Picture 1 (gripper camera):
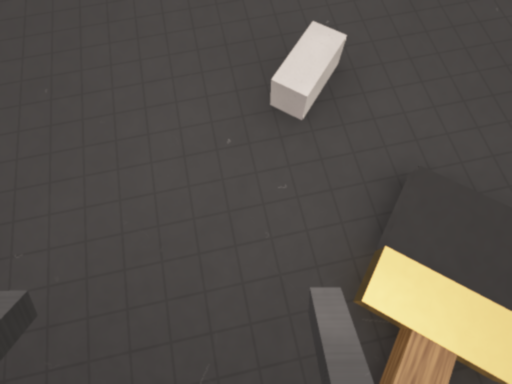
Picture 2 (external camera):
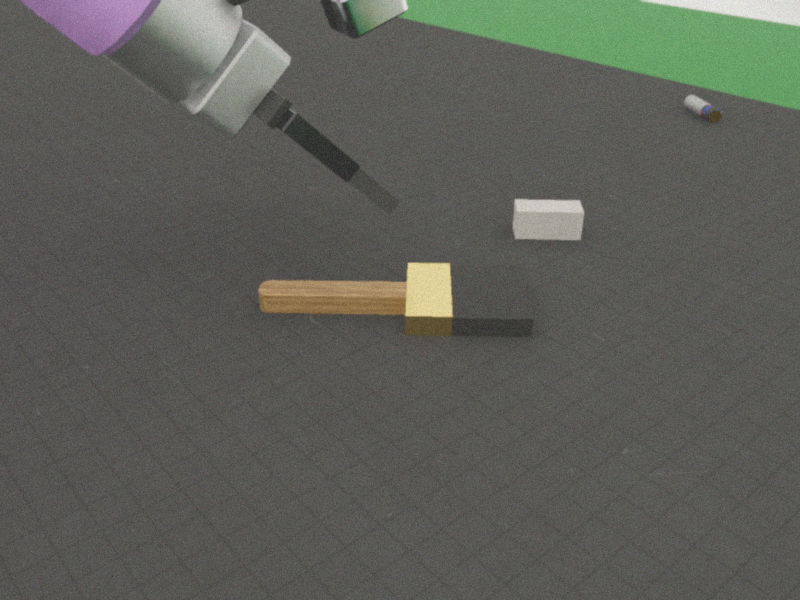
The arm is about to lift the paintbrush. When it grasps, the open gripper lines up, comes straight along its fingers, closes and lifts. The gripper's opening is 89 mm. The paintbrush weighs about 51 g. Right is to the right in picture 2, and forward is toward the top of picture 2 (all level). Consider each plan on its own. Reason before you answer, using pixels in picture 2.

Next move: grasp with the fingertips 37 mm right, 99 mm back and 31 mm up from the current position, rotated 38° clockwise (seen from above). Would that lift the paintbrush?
Open fingertips: [402, 229] and [427, 165]
Their height above the table: 74 mm
Way in: clear.
Between the pads: nothing. They close 83 mm short of it.
Answer: No.

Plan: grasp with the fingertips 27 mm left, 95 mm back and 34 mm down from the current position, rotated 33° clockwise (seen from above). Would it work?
Open fingertips: [290, 335] and [317, 259]
Their height above the table: 10 mm
Way in: clear.
The fingers overlap it by 8 mm from their tips.
Width at the pads: 18 mm
Once gripped, the pads press on it about 5° from head-on.
Weight: about 51 g
Center of mass: [423, 298]
The pads can hold that.
Answer: Yes

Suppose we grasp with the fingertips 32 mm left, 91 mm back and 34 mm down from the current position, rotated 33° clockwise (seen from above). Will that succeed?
Open fingertips: [282, 331] and [310, 256]
Their height above the table: 10 mm
Way in: clear.
The fingers overlap it by 9 mm from their tips.
Width at the pads: 17 mm
Once gripped, the pads press on it head-on.
Weight: about 51 g
Center of mass: [423, 298]
The pads can hold that.
Answer: Yes.
